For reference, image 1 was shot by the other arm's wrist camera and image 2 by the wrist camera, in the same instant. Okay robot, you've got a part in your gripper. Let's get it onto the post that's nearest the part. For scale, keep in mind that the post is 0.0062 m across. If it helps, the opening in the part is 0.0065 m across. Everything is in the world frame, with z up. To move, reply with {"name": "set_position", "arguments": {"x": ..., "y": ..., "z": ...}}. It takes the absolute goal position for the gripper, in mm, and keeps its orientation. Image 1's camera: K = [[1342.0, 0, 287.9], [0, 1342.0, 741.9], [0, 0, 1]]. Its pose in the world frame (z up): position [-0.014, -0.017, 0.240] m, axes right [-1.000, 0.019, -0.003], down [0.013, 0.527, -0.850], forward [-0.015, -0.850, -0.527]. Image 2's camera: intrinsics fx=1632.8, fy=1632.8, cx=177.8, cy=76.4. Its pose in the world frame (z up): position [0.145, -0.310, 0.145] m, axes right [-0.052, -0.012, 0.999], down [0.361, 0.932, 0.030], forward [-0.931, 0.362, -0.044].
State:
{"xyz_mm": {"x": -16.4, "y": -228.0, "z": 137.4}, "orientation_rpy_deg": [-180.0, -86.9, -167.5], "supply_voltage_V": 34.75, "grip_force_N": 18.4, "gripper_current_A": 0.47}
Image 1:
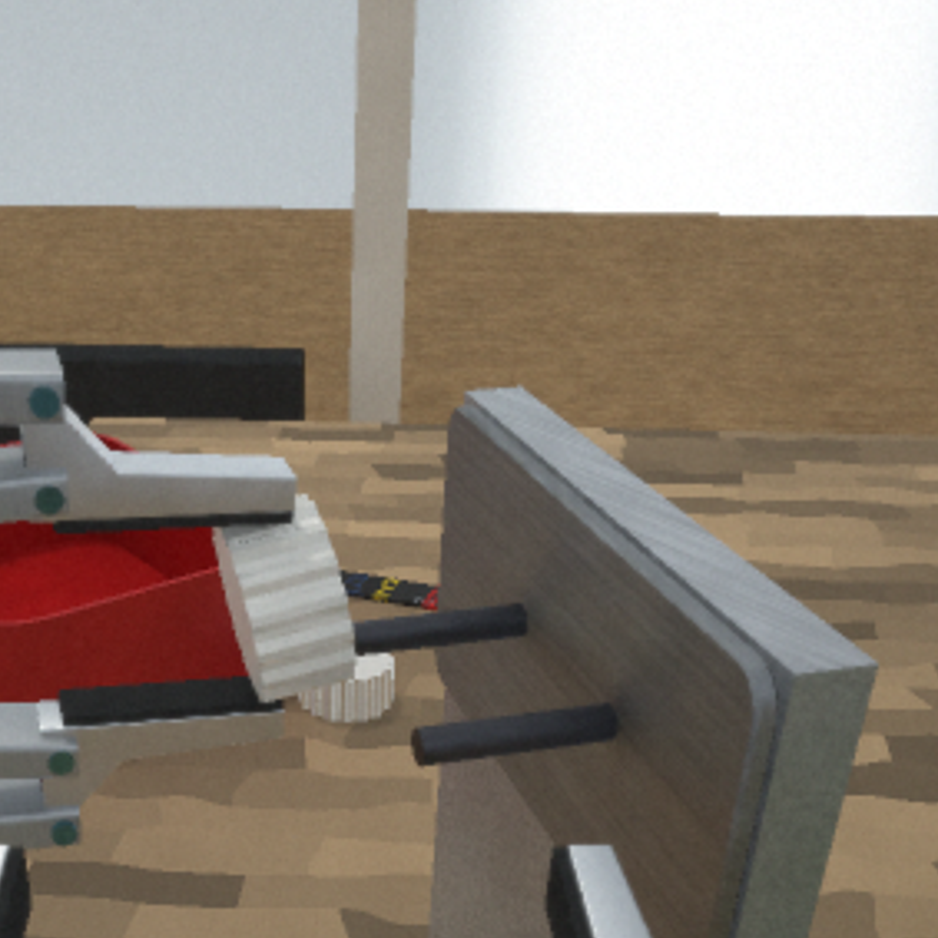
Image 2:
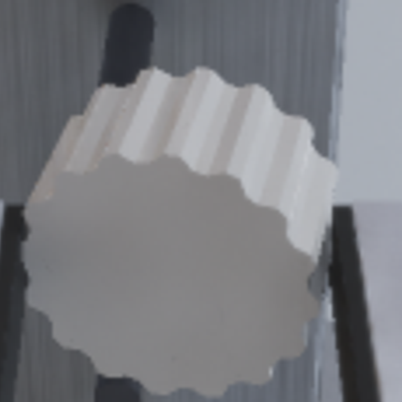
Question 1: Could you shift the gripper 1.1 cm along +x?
{"name": "set_position", "arguments": {"x": -5.4, "y": -228.0, "z": 137.4}}
